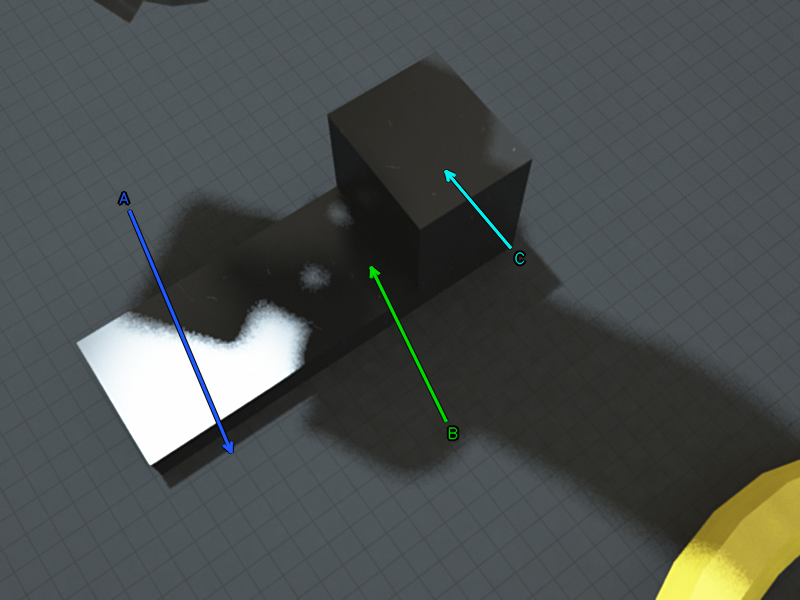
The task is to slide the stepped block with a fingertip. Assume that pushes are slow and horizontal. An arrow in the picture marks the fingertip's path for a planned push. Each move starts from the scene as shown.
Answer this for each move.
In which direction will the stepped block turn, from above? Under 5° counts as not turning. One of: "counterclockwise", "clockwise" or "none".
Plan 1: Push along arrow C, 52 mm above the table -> counterclockwise
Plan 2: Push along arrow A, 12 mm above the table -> counterclockwise
